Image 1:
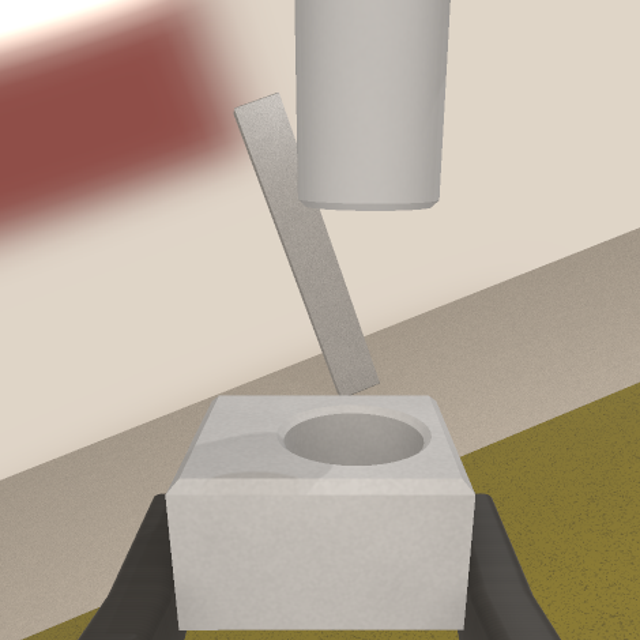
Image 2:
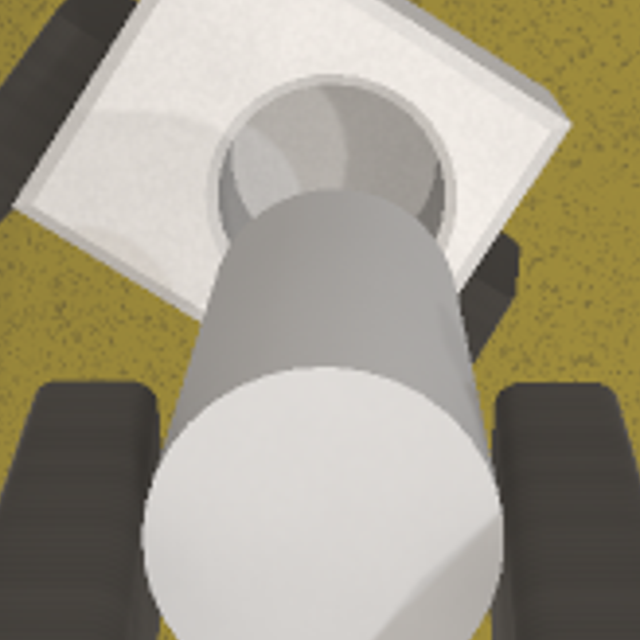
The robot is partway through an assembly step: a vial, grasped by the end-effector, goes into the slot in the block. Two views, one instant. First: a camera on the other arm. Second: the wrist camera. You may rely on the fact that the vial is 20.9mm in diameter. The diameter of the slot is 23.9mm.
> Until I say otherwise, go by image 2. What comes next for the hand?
Move the vial 1.8 mm toward the top of the picture. Then push it straight in.

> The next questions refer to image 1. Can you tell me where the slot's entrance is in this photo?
(353, 432)

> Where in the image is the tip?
(368, 206)

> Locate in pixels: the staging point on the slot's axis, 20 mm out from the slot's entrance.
(355, 316)

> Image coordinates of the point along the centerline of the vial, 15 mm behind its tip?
(370, 95)

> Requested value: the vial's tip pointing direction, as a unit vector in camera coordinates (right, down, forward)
[0.00, 0.93, 0.36]

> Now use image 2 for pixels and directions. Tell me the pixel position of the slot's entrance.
(331, 199)

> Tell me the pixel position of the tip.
(334, 306)

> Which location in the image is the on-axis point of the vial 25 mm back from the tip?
(330, 395)

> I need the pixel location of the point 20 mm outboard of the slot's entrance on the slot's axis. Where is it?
(328, 241)

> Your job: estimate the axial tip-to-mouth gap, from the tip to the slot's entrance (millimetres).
37.0

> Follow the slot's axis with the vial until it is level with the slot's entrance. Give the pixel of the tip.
(339, 215)

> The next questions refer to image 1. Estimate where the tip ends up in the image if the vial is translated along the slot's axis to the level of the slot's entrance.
(363, 434)

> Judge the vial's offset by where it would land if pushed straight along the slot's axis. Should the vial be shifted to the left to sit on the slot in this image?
Yes

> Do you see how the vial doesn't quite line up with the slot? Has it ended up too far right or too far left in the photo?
It's ended up too far right.
